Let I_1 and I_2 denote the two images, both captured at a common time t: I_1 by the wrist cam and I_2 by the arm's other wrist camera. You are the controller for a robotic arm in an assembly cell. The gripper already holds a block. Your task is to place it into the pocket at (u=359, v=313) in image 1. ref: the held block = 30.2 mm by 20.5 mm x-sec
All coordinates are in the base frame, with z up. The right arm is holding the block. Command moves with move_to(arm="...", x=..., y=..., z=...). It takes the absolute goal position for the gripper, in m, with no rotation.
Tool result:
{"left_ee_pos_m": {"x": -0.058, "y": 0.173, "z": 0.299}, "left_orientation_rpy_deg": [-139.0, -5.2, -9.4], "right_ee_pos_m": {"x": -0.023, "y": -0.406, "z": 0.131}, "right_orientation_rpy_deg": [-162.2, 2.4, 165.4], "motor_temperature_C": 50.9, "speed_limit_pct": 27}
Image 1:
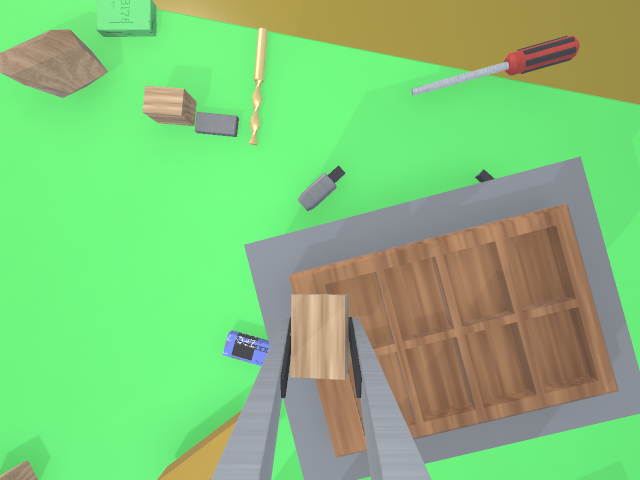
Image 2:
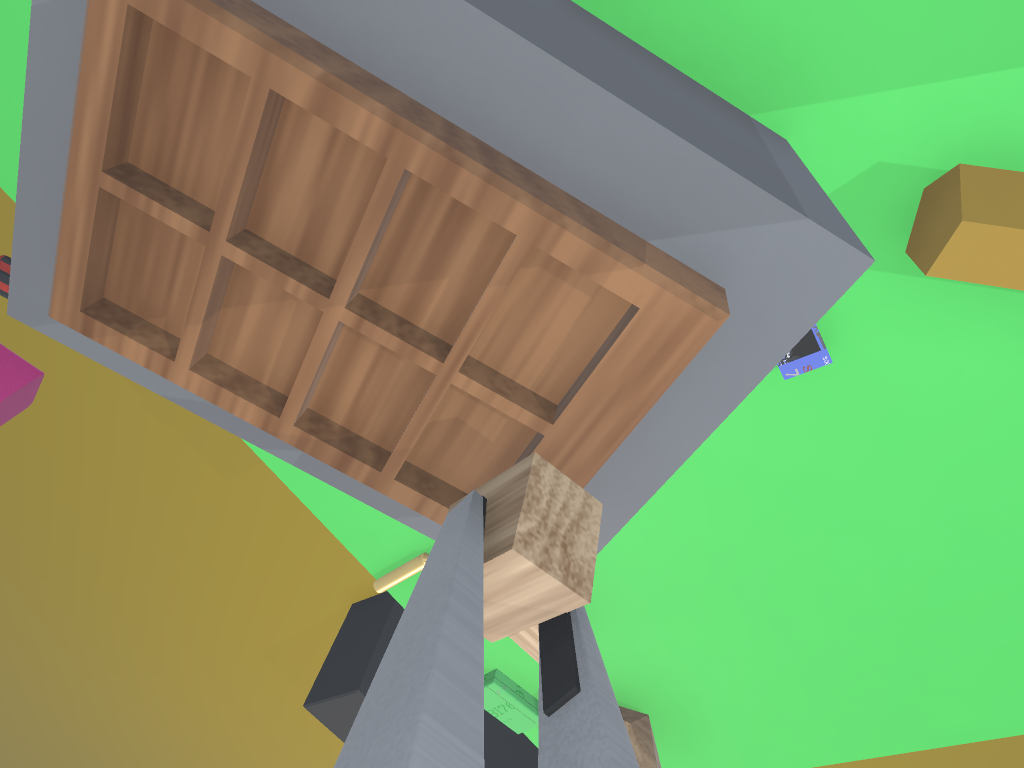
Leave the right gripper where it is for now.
move_to(arm="right", x=-0.023, y=-0.406, z=0.131)
